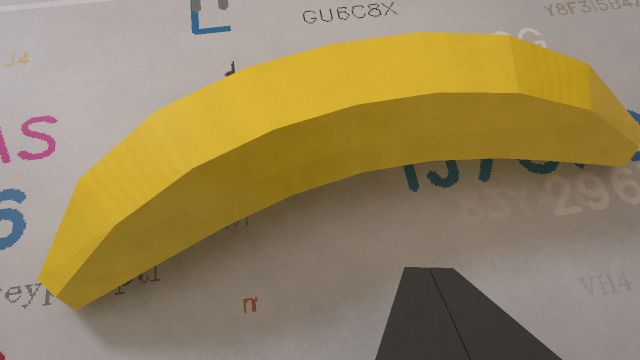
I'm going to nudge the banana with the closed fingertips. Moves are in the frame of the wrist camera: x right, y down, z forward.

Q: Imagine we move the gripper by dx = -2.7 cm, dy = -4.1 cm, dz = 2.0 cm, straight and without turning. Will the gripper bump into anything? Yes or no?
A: Yes

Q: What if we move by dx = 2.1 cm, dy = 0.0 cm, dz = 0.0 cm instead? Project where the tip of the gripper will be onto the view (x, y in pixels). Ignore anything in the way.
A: (537, 303)

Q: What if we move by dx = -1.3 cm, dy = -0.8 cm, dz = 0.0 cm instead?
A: (349, 261)

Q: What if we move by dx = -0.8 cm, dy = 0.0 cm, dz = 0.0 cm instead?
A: (375, 303)

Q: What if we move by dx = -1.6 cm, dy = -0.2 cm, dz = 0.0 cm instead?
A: (330, 292)
